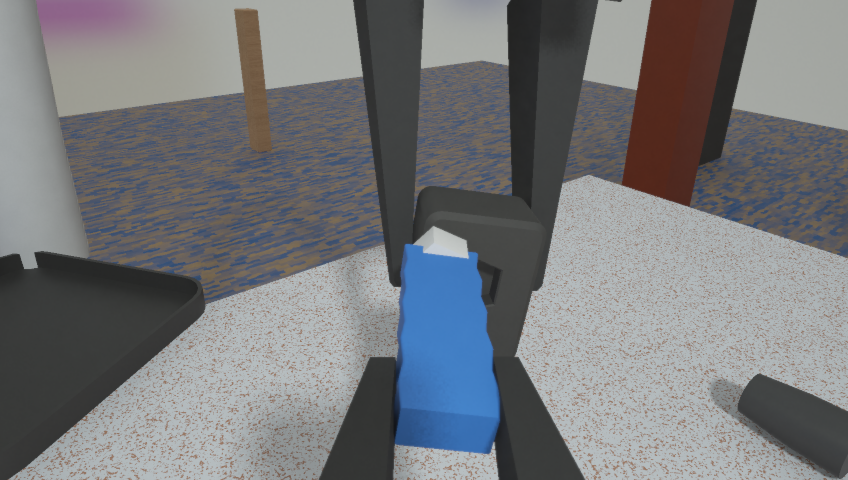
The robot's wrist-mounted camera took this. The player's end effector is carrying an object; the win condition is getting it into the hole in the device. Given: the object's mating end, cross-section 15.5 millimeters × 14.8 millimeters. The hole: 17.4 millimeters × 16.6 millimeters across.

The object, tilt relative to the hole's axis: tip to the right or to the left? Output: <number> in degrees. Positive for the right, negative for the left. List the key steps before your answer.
Tip at (438, 251)
50 mm back along its center line: (444, 383)
If it were straight, that would be at (470, 362)
The difference has a component of 31.9 px to the left
At about 5.29 px/mm, that's 31.9 / 5.29 = 6.0 mm
Its tail end leans asin(6.0 / 50) = 7° that way, so its tip points to the right
=> 7
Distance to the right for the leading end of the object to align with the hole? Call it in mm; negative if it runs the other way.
5.8
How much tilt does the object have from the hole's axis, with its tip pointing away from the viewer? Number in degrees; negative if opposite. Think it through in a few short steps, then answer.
If it were straight, the object would be seen about 26° from end-on
It's seen about 30° from end-on
Its tail end leans 30 - 26 = 4° away from the viewer, so its tip points toward the viewer
=> -4
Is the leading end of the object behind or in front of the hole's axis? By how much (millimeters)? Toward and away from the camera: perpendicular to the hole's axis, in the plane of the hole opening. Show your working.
Tip at (438, 251), hole at (472, 285)
Gap along the axis ≈ 4.9 mm
Pushed straight in, it lands at (435, 244)
Its miss has a component of 50.5 px toward the viewer
Scale that way ≈ 3.23 px/mm
Offset = 50.5 / 3.23 = 15.6 mm
=> in front, 15.6 mm
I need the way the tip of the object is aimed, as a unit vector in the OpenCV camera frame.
[-0.01, -0.48, 0.88]
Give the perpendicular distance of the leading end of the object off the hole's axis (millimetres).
16.7 mm
